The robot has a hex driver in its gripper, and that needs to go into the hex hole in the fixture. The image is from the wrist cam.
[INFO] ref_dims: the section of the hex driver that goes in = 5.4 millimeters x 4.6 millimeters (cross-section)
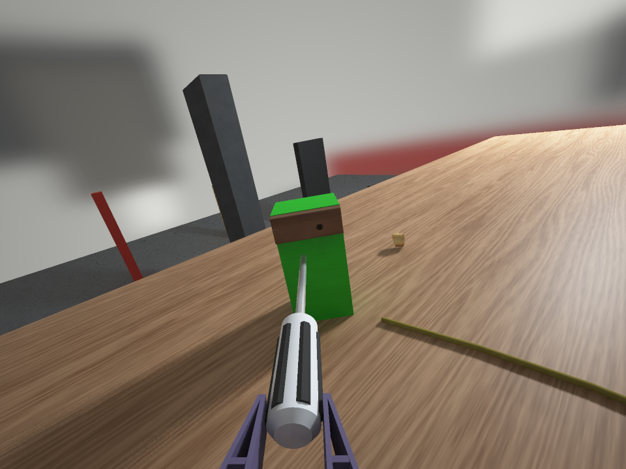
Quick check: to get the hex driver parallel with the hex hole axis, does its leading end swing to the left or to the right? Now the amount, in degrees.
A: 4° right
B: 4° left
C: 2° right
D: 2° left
D

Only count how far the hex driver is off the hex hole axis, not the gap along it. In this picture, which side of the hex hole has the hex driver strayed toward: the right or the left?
It has strayed toward the left.

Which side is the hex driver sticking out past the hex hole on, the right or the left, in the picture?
left

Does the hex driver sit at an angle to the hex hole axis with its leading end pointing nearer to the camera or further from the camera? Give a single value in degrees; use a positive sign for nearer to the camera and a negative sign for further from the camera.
-1

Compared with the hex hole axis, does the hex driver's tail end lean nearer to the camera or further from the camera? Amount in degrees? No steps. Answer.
nearer, 1°

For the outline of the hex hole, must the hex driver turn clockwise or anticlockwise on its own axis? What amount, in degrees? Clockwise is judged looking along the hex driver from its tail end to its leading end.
Can't tell exactly from this view: somewhere between 5° clockwise and 33° anticlockwise. A closer look or another angle would help.

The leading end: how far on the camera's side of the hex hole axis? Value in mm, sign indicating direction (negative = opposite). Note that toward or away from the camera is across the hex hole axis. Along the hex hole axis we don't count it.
-23.1

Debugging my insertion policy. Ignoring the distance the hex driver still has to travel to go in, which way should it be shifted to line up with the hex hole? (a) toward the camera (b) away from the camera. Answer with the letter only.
a

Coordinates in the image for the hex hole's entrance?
(319, 227)

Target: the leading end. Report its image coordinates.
(303, 257)

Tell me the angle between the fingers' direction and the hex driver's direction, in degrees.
0°

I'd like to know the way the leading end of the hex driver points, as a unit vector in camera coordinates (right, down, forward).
[-0.01, -0.35, 0.94]

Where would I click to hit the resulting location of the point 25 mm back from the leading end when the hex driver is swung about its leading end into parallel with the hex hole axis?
(303, 272)

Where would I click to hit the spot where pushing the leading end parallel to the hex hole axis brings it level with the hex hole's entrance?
(303, 254)
